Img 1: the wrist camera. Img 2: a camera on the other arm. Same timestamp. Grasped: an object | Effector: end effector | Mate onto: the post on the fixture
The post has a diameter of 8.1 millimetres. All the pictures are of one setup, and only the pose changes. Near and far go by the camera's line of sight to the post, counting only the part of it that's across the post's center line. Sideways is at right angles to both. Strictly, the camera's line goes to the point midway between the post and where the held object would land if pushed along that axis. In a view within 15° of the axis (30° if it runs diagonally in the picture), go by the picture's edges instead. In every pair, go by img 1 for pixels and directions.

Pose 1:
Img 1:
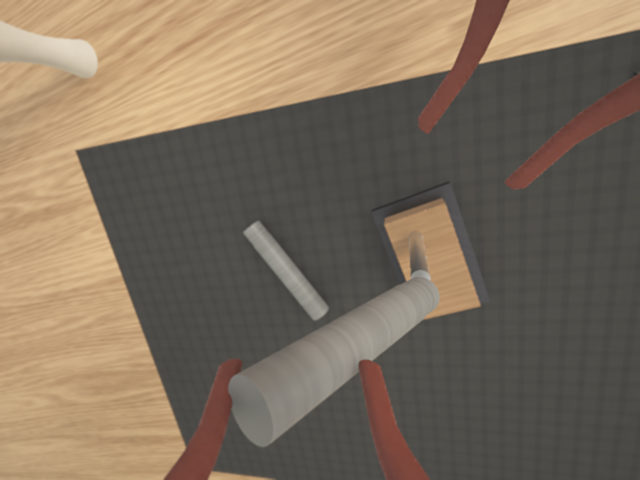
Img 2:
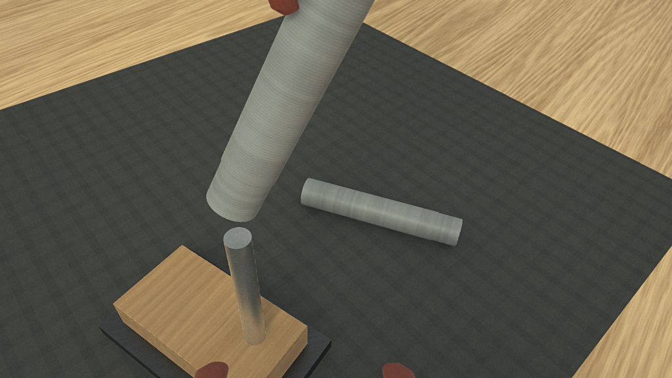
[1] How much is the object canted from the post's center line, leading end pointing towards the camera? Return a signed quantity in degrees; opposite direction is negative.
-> -11
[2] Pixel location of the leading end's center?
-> [421, 294]
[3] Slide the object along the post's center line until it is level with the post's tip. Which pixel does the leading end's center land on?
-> [420, 278]
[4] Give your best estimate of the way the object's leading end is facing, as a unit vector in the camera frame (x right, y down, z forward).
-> [0.66, -0.16, 0.74]

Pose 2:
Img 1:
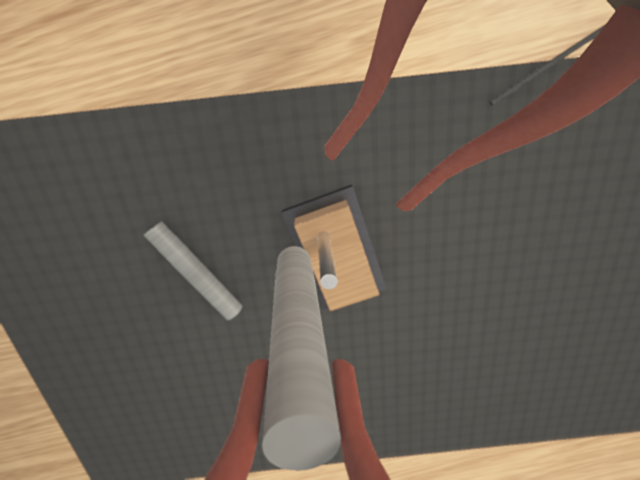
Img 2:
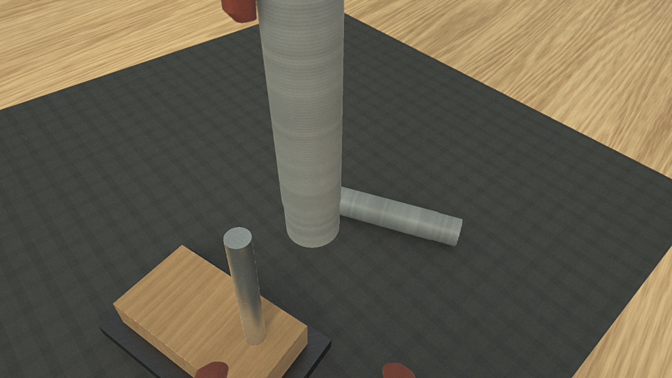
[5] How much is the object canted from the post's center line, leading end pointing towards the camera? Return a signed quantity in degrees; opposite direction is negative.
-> -1
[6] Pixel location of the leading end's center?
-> [294, 261]
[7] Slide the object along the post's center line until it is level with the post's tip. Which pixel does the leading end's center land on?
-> [294, 252]
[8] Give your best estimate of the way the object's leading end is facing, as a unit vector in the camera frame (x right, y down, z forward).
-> [-0.09, -0.36, 0.93]

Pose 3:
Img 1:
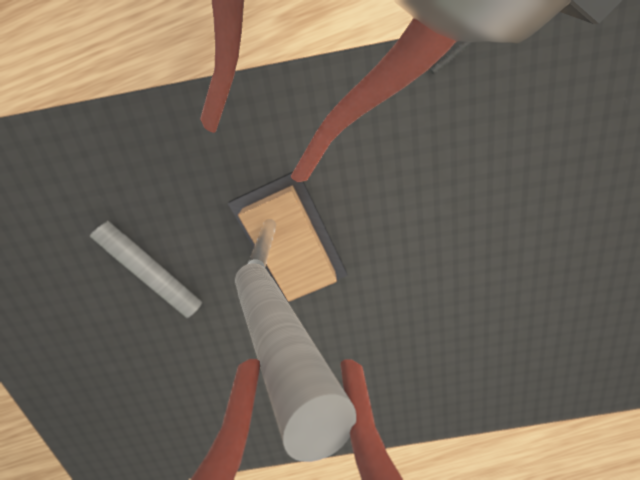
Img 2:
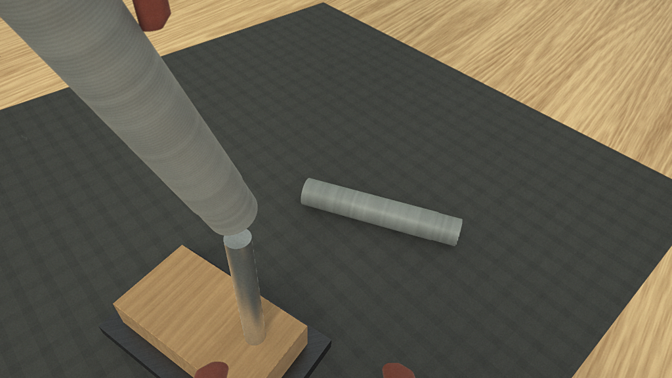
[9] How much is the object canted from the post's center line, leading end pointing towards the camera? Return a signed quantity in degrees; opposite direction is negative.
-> -13
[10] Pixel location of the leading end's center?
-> [252, 279]
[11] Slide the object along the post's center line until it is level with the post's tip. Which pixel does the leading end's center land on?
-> [256, 267]
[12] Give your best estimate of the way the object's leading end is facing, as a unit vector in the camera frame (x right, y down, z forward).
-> [-0.35, -0.23, 0.91]

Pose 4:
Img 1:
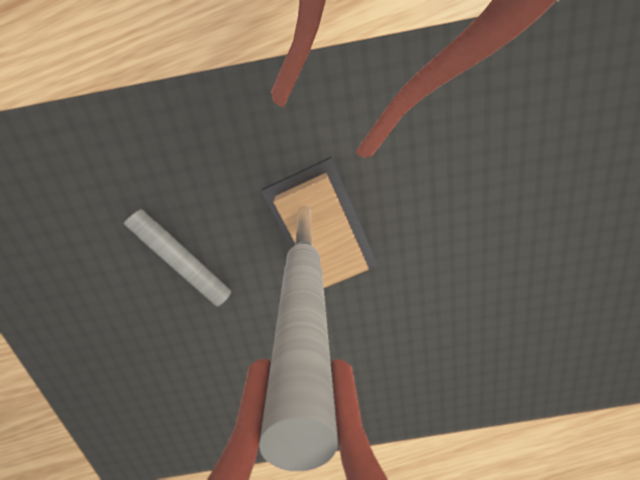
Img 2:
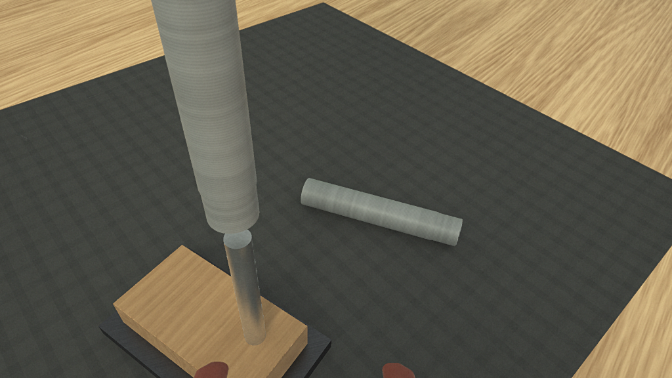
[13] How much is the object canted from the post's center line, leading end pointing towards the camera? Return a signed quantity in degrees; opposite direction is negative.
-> 0
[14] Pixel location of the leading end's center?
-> [303, 258]
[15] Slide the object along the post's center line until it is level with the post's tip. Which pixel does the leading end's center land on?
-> [303, 249]
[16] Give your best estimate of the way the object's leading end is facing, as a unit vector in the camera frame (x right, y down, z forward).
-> [-0.04, -0.38, 0.93]

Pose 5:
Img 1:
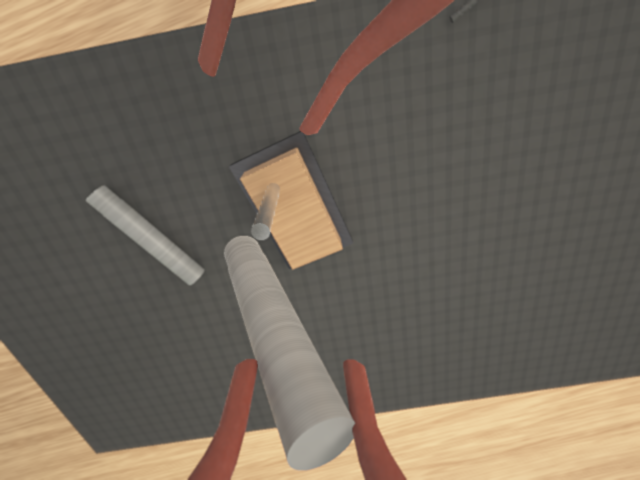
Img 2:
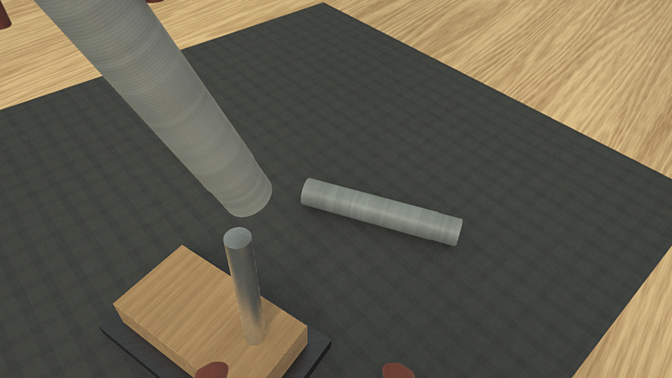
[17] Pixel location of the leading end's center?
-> [242, 251]
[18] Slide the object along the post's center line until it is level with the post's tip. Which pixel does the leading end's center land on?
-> [246, 238]
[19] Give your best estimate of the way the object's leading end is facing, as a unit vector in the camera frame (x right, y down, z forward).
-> [-0.39, -0.43, 0.81]
